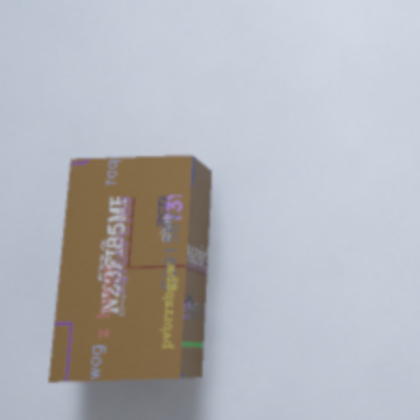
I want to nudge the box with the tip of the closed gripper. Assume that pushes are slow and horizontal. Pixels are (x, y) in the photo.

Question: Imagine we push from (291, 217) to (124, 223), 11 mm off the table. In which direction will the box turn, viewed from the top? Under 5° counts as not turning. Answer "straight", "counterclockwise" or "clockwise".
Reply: counterclockwise
